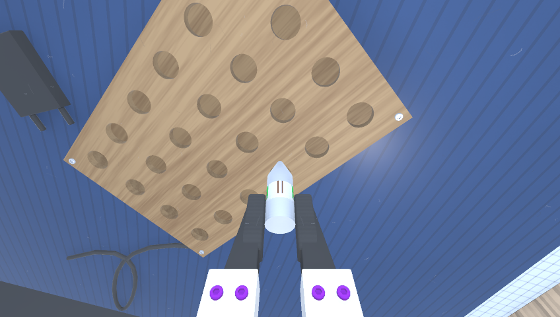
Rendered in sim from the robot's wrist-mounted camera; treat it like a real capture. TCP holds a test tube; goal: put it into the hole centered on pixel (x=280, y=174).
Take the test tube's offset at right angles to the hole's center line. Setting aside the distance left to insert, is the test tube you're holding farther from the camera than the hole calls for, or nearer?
Nearer
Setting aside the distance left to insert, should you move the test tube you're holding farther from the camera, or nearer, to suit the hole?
Farther
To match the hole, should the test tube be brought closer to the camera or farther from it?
Farther
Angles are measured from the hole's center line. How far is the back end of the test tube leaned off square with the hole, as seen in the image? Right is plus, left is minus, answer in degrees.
8°
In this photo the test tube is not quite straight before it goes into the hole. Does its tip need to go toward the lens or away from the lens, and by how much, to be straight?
Away from the lens, 10°
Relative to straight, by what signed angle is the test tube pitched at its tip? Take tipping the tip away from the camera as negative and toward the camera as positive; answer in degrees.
+10°
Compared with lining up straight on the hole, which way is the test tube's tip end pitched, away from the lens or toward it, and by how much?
Toward the lens, 10°
